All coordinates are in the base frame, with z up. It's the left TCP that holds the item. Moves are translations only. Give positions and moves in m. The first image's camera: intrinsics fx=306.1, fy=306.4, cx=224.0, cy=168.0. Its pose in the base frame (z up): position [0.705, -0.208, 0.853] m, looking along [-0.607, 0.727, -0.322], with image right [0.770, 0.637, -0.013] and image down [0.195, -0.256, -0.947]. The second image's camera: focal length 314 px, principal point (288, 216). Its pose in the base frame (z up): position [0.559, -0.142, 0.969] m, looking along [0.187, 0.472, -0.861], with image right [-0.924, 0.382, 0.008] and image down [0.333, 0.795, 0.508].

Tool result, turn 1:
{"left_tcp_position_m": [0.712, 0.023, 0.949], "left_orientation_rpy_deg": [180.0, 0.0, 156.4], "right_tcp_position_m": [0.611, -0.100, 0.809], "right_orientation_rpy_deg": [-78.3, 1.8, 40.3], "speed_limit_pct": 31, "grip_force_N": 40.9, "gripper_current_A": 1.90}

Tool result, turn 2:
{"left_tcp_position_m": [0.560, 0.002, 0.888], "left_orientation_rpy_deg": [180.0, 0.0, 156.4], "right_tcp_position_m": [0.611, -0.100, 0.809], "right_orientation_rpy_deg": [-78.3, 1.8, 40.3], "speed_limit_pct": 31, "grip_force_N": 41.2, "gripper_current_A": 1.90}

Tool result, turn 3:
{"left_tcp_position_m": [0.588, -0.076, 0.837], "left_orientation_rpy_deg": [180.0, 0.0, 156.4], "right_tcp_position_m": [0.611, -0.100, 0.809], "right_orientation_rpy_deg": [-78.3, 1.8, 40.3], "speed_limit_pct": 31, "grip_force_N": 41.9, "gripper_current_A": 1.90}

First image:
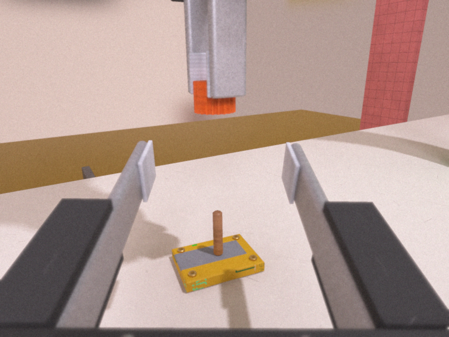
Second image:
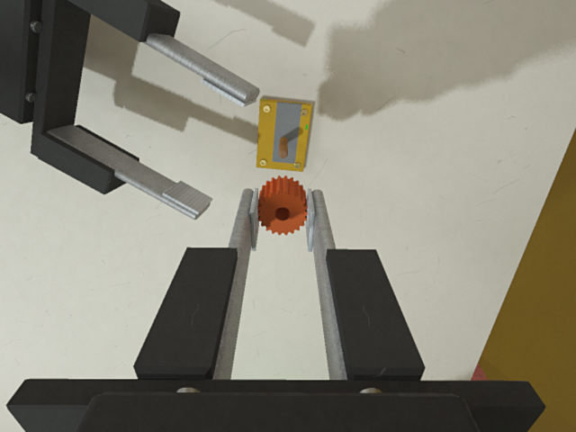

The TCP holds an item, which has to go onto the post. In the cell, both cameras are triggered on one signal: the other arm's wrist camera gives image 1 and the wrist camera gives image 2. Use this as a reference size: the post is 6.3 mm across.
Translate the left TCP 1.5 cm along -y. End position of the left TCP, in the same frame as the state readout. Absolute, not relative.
[0.588, -0.091, 0.837]
